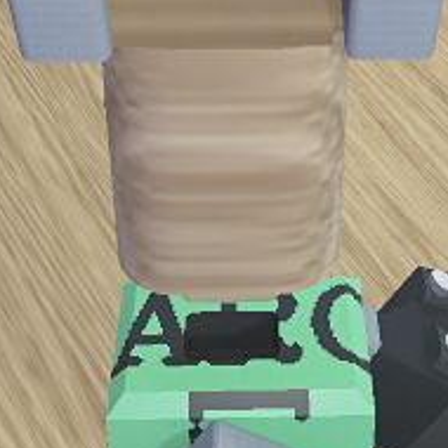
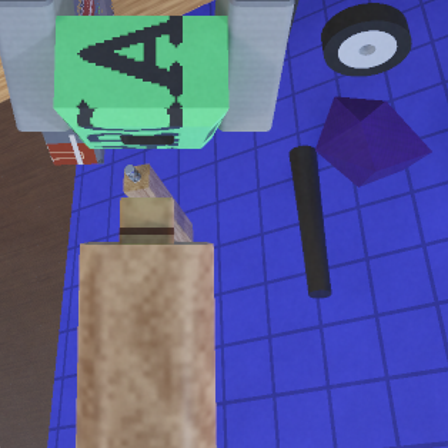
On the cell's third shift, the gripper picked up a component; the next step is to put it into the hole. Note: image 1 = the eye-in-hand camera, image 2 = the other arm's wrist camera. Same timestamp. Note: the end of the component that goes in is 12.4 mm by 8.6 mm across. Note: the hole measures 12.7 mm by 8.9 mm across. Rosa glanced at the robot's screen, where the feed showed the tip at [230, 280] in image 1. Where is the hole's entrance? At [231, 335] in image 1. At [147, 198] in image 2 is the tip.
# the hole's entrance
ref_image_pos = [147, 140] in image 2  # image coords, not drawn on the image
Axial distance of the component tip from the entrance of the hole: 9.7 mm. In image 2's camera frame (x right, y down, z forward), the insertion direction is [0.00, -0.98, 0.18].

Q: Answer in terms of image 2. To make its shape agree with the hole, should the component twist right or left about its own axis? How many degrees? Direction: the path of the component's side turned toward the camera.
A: 0.0 degrees
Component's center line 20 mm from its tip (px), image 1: [228, 154]
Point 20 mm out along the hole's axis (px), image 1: [229, 217]
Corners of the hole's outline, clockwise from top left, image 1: [185, 312], [278, 310], [280, 359], [182, 360]
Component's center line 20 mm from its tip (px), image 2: [147, 325]
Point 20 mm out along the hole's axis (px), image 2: [147, 263]
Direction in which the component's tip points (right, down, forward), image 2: [0.00, -0.98, 0.18]
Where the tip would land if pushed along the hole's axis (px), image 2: [147, 140]
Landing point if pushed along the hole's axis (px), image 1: [231, 335]
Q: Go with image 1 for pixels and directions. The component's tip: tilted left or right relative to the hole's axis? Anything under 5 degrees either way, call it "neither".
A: neither
